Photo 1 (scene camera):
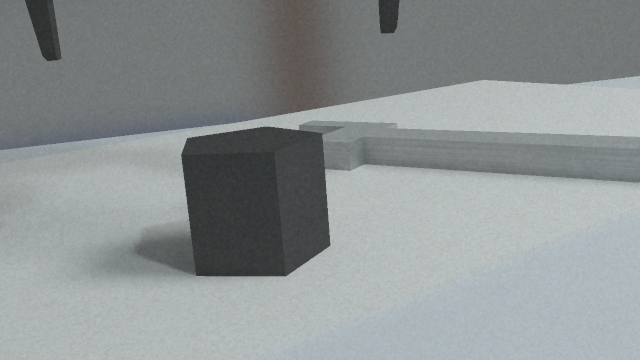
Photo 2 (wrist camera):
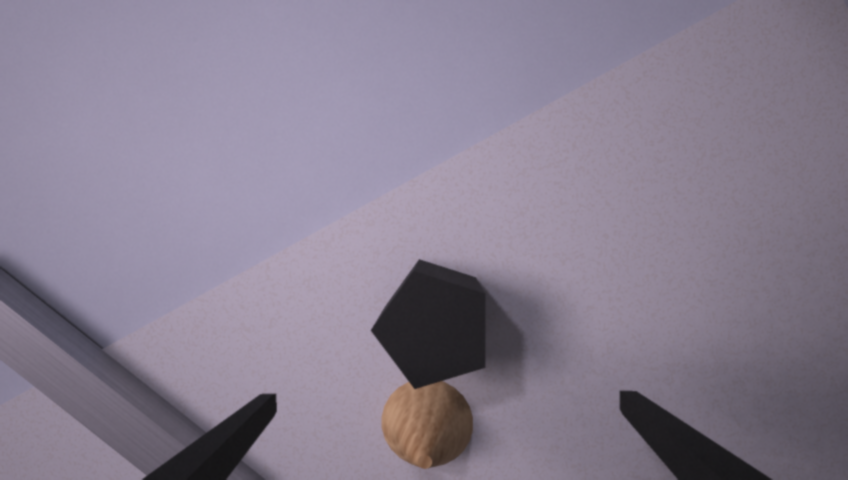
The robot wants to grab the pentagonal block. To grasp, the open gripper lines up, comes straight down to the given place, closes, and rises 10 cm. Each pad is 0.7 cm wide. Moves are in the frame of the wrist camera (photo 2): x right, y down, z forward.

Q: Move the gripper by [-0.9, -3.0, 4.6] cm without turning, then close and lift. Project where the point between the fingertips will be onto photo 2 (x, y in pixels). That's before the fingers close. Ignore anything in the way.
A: [416, 284]

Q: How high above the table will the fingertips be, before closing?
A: 2.0 cm

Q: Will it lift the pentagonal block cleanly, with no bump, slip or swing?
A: Yes
